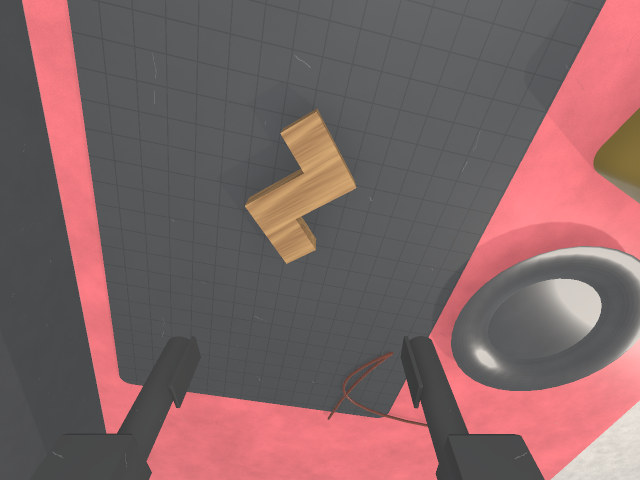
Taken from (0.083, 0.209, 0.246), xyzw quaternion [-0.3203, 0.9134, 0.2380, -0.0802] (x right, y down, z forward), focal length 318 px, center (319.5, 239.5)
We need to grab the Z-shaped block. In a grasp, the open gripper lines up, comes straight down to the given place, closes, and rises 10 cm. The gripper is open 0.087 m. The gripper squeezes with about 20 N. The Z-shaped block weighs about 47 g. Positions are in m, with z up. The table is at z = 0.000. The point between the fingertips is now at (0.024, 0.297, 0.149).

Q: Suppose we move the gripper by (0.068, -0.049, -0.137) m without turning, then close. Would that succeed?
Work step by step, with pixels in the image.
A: Open fingertips: (211, 105) and (338, 104)
Their height above the table: 0.012 m
Way in: clear.
The fingers overlap it by 0.007 m from their tips.
They only catch its edge, so the first finger pushes it aside.
Answer: No.
